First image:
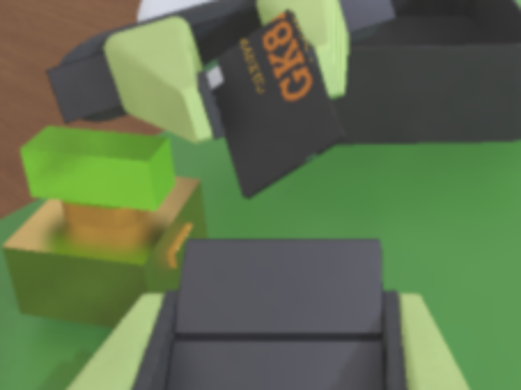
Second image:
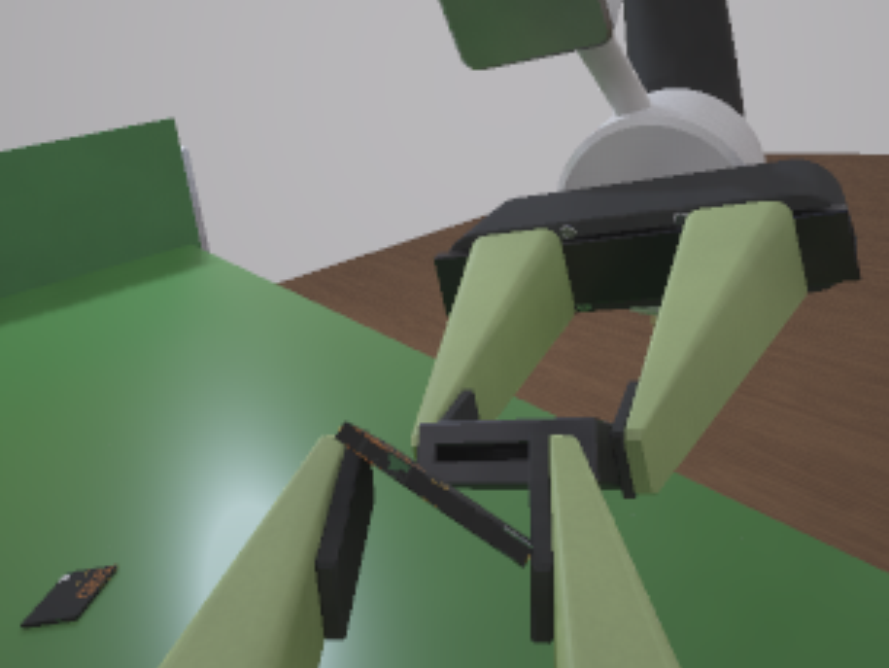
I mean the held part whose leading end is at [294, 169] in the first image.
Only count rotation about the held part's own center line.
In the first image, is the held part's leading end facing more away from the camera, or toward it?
Toward
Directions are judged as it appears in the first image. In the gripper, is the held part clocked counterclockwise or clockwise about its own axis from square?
Counterclockwise
